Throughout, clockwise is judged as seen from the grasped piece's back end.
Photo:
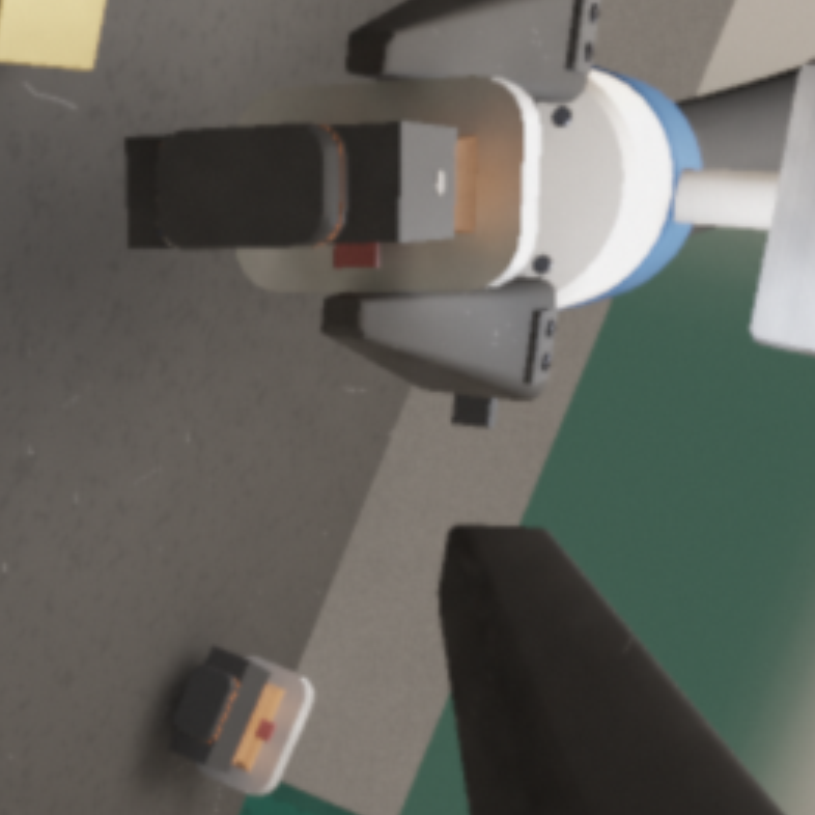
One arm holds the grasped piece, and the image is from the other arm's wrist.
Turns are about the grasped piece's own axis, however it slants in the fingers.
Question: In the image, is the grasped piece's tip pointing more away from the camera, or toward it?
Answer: Toward
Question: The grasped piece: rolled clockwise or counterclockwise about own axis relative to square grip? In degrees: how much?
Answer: Clockwise, 5°
